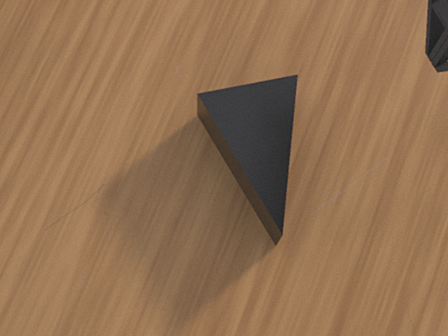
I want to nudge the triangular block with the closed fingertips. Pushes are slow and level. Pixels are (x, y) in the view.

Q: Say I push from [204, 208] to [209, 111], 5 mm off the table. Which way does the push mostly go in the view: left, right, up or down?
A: up

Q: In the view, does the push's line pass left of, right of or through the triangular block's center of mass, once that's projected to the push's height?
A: Left of it

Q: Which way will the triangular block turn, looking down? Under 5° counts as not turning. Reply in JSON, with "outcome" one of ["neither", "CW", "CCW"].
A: {"outcome": "CW"}
